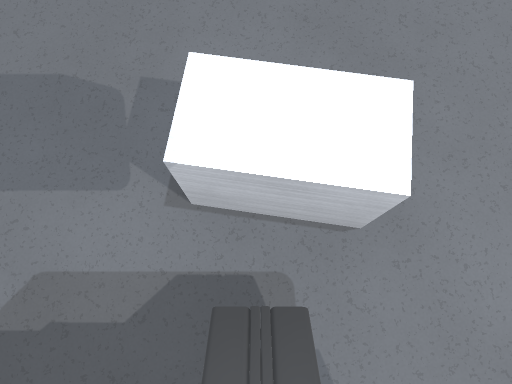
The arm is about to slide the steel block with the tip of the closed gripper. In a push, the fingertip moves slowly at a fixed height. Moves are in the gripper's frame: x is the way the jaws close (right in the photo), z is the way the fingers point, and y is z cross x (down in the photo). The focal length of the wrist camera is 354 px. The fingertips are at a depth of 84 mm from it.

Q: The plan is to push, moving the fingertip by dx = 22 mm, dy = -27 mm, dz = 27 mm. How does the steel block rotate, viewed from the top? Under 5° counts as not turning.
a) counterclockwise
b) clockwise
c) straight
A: a

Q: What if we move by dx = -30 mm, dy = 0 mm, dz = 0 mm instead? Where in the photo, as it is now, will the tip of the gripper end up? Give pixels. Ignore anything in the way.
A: [134, 318]
